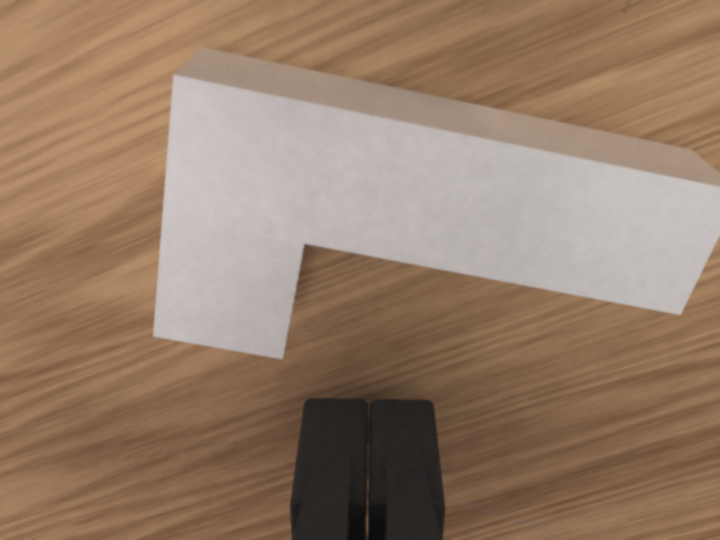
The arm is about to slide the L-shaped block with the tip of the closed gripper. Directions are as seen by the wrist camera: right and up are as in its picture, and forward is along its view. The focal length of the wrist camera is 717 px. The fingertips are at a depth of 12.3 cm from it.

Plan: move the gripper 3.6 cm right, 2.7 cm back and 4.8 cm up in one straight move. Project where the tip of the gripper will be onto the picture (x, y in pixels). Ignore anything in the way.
(637, 124)

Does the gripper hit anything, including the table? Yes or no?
Yes

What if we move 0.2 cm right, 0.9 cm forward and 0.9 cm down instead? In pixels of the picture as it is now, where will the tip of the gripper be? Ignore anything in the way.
(378, 473)

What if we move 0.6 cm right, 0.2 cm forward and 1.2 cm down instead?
(404, 502)
